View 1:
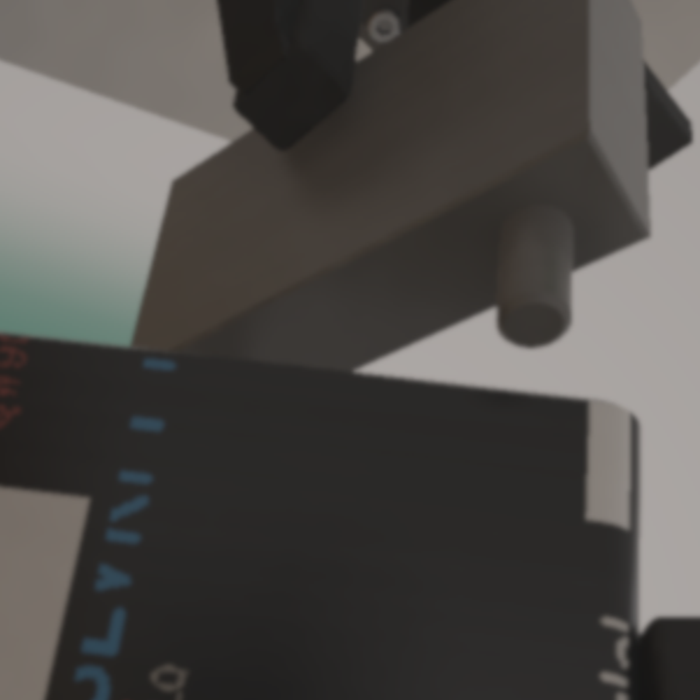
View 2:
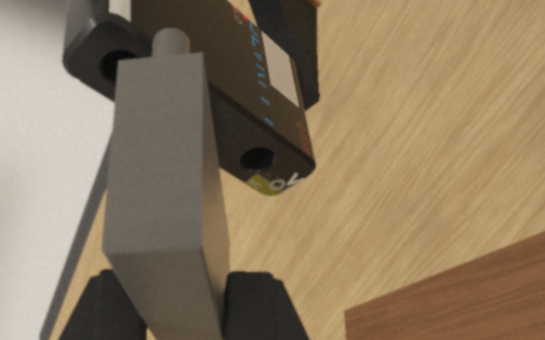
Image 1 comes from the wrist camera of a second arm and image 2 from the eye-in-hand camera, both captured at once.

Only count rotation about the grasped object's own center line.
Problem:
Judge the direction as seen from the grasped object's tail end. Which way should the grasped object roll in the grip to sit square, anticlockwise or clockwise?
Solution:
clockwise

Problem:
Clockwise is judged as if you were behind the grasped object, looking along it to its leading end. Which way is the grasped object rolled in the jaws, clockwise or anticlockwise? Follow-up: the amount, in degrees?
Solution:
9 degrees anticlockwise

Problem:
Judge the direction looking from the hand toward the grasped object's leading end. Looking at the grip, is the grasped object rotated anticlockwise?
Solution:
yes
